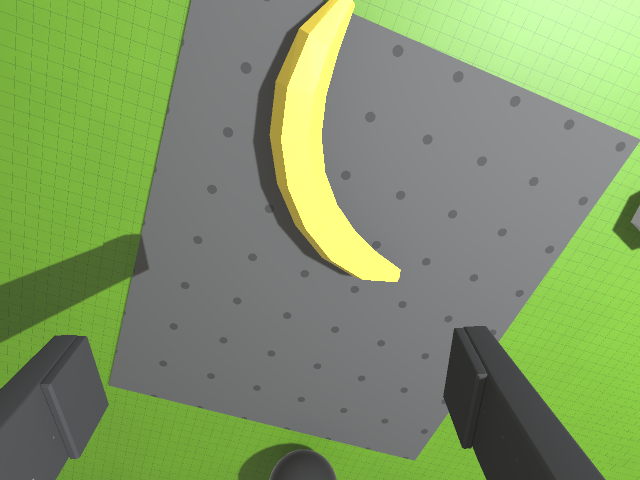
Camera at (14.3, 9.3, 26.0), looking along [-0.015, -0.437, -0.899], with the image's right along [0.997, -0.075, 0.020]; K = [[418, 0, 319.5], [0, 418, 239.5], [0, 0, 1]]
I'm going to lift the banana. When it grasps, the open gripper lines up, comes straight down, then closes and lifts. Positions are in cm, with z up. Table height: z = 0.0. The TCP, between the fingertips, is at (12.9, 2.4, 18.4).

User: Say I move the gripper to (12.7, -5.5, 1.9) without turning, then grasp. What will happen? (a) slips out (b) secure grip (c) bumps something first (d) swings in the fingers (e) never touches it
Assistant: c

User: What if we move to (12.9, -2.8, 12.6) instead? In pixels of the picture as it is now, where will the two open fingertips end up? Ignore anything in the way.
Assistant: (201, 364) and (399, 360)

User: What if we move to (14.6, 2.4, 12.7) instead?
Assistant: (218, 252) and (446, 248)

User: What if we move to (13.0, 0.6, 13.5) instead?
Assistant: (180, 308) and (407, 304)

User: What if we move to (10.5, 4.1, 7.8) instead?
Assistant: (143, 173) and (326, 170)
